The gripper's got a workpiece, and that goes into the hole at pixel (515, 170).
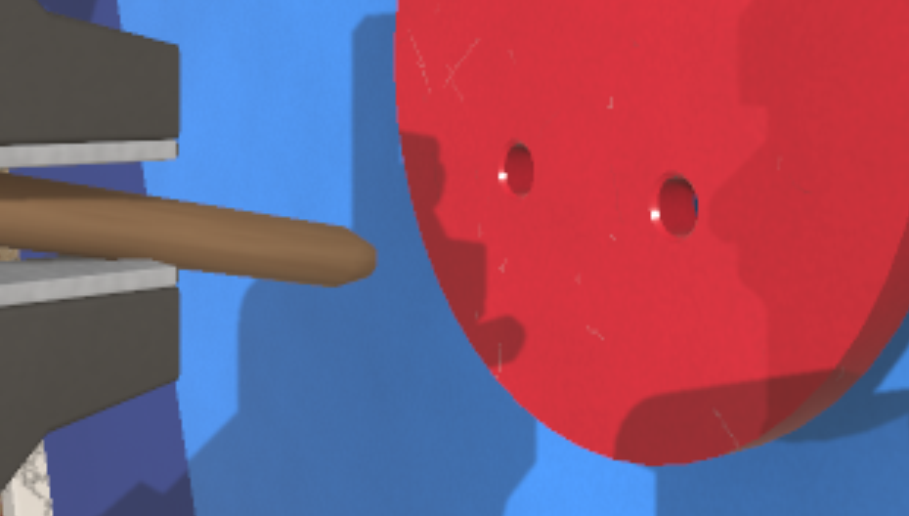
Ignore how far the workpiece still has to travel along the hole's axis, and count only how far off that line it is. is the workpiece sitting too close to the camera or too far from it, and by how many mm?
too close to the camera, 21.3 mm

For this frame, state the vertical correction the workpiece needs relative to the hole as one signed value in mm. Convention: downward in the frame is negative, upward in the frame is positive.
+7.1 mm

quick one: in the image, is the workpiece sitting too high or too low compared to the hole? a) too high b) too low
b

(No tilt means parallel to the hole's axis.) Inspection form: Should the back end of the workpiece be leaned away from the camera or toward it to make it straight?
The back end should be leaned 5° away from the camera.

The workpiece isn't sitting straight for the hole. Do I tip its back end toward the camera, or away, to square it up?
Away

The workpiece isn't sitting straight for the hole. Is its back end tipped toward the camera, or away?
Toward

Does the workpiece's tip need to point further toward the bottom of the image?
No

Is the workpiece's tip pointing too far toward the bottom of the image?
Yes
